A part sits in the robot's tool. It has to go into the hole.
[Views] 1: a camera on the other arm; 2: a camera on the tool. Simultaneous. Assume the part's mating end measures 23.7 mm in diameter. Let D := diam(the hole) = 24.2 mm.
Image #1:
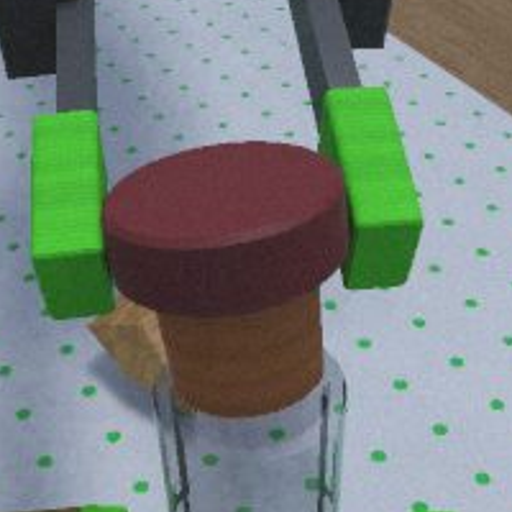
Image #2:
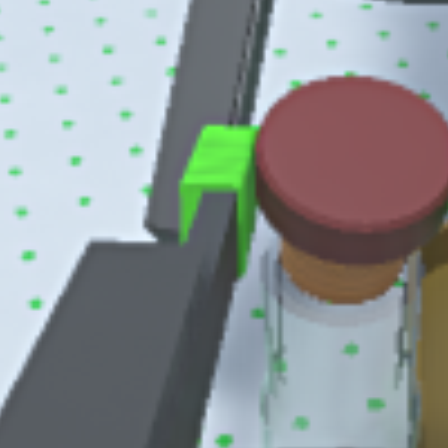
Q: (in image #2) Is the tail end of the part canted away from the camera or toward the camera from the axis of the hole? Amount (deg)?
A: Toward, 10°
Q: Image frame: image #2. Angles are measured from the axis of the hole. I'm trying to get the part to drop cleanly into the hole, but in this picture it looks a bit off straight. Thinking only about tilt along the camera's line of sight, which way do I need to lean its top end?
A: Away from the camera
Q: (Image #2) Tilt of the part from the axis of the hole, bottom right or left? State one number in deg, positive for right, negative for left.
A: -5
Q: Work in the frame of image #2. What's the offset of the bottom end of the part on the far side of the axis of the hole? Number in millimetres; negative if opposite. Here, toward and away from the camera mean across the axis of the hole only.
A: 0.0
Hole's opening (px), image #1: (249, 389)
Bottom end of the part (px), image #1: (249, 372)
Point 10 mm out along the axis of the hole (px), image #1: (248, 340)
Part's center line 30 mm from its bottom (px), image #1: (219, 187)
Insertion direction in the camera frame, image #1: [0.02, 0.73, 0.68]
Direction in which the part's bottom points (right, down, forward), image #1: [0.12, 0.82, 0.55]
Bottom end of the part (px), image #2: (342, 253)
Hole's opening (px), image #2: (342, 267)
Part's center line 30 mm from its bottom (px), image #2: (359, 147)
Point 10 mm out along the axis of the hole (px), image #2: (342, 227)
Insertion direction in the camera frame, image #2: [-0.01, 0.87, 0.50]
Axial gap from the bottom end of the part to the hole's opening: 3.6 mm
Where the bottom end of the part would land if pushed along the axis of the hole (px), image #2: (342, 267)
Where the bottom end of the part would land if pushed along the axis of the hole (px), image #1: (249, 389)
